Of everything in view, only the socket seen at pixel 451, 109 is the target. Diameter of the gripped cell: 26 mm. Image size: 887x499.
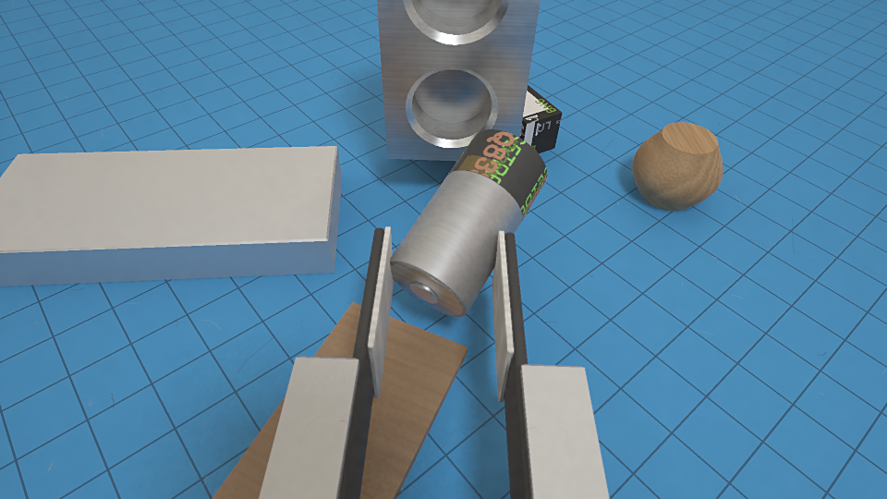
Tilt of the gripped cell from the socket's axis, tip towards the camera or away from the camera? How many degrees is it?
towards, 15°
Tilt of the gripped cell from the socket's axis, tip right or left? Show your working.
Tip at (509, 160)
50 mm back along its center line: (425, 290)
If it were straight, that would be at (520, 285)
The difference has a component of 96.7 px left
At about 3.85 px/mm, that's 96.7 / 3.85 = 25.1 mm
Its tail end leans asin(25.1 / 50) = 30° that way, so its tip points right
=> right
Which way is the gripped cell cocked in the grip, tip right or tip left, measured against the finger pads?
right
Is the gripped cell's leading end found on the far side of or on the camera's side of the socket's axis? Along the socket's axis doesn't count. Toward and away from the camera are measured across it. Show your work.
Tip at (509, 160), socket at (451, 109)
Gap along the axis ≈ 20.6 mm
Pushed straight in, it lands at (505, 122)
Its miss has a component of 15.0 px away from the camera
Scale that way ≈ 2.6 px/mm
Offset = 15.0 / 2.6 = 5.8 mm
=> far side
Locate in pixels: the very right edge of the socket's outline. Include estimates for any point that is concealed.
(492, 107)
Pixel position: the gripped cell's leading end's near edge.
(505, 130)
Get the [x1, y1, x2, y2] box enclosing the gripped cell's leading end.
[472, 128, 547, 188]
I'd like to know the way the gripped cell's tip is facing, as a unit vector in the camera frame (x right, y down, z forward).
[0.51, -0.78, 0.37]
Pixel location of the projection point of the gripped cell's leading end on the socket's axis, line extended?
(450, 147)
